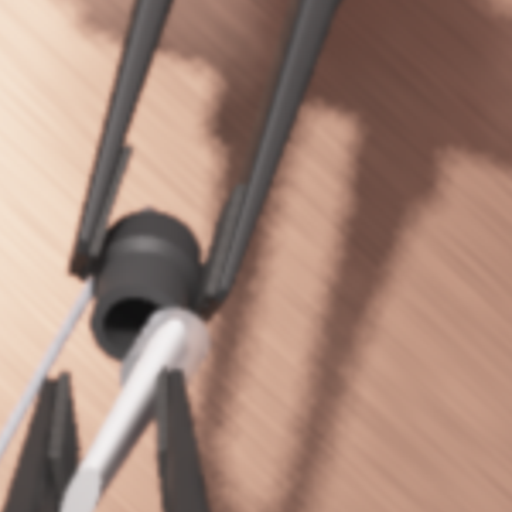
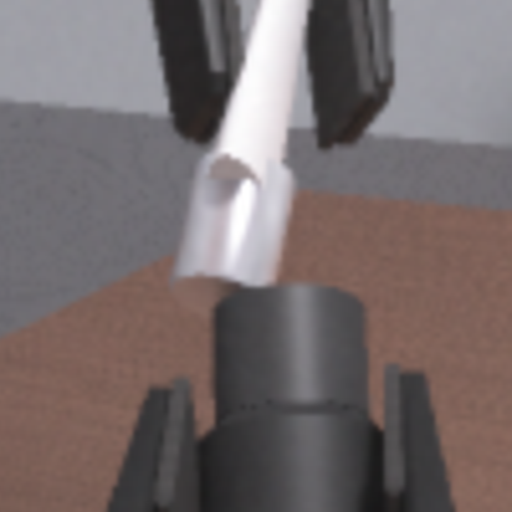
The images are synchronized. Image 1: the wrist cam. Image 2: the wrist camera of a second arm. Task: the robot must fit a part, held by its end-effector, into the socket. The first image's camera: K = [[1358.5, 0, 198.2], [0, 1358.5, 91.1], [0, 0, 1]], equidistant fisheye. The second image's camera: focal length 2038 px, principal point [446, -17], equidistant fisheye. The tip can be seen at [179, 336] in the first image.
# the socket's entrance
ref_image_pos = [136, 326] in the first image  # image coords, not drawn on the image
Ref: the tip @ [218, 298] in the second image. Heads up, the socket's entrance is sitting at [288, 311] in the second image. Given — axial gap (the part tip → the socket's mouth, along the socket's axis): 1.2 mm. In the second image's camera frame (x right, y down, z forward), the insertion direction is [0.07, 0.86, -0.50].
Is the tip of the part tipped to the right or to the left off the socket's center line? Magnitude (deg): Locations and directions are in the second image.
Left, 12 deg
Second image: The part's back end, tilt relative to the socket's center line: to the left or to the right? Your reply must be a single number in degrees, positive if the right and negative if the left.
12
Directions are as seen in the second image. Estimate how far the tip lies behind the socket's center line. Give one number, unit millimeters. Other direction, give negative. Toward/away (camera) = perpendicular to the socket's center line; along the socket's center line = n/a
-0.8
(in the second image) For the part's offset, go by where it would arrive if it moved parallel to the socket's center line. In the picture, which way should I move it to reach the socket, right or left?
right
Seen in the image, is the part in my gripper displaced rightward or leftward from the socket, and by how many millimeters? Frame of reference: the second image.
Leftward, 6.2 mm
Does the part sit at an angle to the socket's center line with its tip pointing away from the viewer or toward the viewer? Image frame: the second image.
Toward
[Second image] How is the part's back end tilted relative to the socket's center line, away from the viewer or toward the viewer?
Away
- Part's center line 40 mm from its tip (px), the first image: [81, 499]
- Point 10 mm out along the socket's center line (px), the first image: [129, 362]
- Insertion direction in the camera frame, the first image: [0.06, -0.34, 0.94]
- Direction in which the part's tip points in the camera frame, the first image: [0.28, -0.34, 0.90]
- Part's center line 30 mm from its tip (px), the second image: [280, 24]
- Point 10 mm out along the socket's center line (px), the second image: [284, 210]
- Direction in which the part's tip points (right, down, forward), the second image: [-0.14, 0.81, -0.57]
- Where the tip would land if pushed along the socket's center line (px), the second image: [219, 310]
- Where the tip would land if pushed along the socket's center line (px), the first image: [179, 332]
